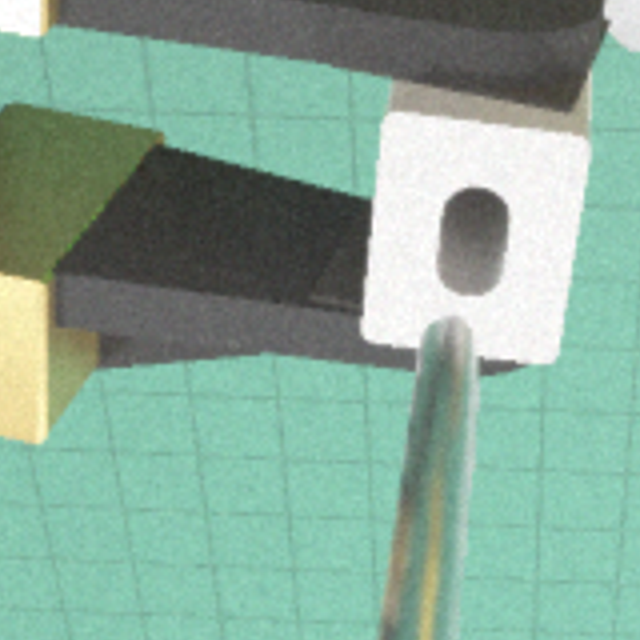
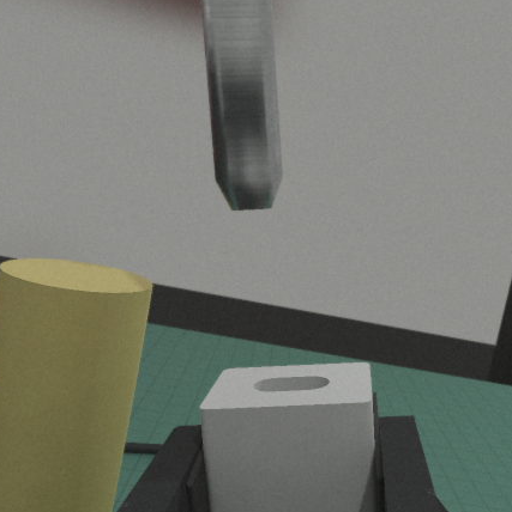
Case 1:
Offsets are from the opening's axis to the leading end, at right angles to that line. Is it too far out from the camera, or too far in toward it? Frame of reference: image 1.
Too far in toward the camera, 4 mm.

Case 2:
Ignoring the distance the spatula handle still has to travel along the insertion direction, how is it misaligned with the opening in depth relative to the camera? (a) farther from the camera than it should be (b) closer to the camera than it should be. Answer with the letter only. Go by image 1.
b

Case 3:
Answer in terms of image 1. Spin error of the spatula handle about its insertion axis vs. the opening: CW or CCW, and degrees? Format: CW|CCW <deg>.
CCW 10

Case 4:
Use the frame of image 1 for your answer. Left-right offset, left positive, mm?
1 mm

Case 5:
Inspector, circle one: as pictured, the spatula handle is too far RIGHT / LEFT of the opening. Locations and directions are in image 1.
Left

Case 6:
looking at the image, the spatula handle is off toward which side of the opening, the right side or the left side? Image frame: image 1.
the left side
